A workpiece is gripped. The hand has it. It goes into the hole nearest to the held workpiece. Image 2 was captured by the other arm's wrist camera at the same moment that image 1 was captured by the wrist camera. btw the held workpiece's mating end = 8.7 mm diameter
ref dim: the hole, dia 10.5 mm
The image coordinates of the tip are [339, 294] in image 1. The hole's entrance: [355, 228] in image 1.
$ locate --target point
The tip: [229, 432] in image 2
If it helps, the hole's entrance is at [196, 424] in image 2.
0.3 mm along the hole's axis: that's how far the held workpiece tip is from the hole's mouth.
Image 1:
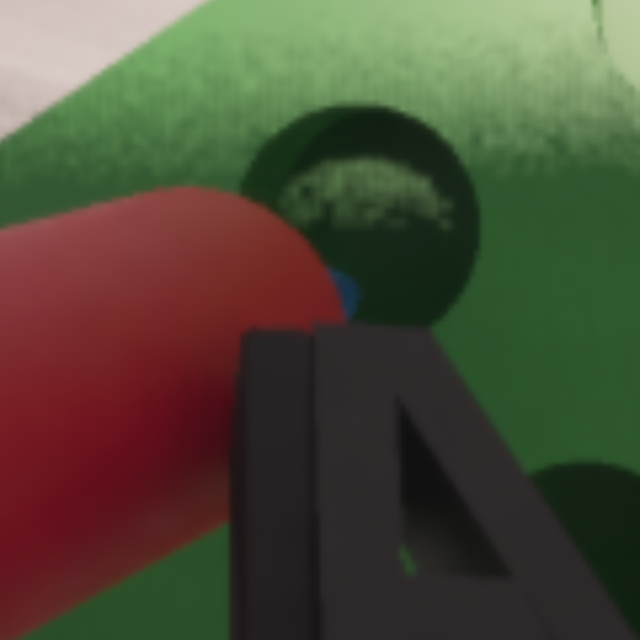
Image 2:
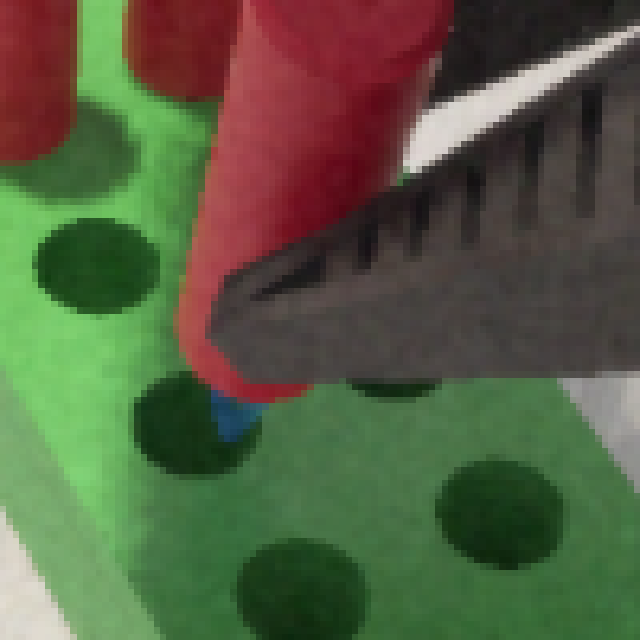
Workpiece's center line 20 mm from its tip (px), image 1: [182, 356]
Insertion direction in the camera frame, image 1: [0.16, -0.15, 0.98]
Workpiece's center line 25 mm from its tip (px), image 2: [269, 289]
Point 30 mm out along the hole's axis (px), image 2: [218, 174]
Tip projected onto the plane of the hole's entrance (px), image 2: [229, 434]
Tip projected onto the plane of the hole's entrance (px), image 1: [340, 294]
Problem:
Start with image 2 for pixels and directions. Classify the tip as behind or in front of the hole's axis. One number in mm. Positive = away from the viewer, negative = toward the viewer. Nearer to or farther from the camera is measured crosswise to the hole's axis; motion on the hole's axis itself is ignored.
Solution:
-0.7
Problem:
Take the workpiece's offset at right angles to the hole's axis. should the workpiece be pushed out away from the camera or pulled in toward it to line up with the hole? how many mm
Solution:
pushed out away from the camera, 0.7 mm
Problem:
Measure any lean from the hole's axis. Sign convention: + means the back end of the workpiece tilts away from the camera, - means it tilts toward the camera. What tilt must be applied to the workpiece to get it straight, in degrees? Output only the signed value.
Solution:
+12
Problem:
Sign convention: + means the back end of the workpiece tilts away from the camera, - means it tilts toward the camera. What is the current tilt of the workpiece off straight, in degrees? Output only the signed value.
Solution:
-12
